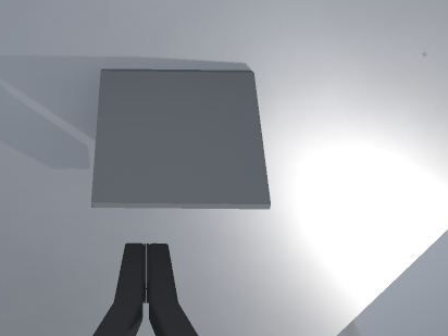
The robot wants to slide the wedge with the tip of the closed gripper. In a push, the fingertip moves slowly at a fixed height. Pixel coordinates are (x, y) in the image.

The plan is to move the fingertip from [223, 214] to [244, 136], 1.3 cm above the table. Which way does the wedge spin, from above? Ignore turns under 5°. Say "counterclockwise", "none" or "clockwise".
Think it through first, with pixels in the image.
In the image, it goes mostly up.
The center of mass is at [176, 138].
The push's line passes right of the center of mass.
Pushing up, right of the center of mass, turns it counterclockwise.
Answer: counterclockwise
